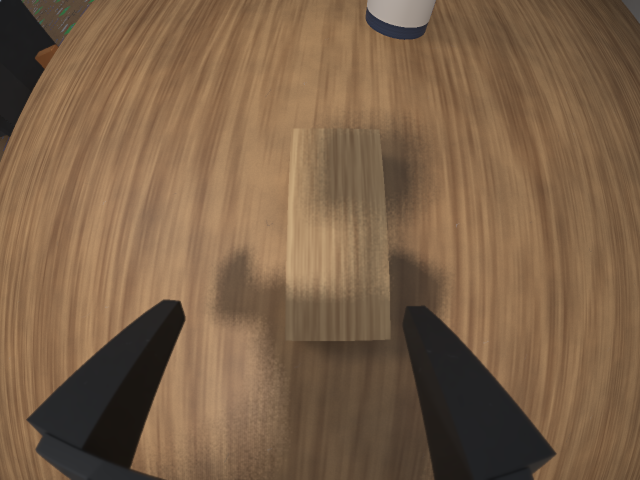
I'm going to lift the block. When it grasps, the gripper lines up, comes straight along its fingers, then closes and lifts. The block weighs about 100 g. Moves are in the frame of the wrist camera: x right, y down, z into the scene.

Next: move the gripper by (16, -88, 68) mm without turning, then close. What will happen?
The fingers miss it, and close on air.

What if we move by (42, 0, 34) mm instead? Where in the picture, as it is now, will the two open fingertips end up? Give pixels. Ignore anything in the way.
(308, 295) and (469, 292)

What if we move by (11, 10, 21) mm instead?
(230, 323) and (414, 325)

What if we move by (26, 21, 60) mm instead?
(280, 324) and (418, 323)

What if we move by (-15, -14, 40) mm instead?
(188, 261) and (347, 264)

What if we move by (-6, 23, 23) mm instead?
(197, 348) and (371, 355)

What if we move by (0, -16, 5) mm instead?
(187, 263) and (401, 266)

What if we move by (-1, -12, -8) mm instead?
(168, 277) and (408, 282)
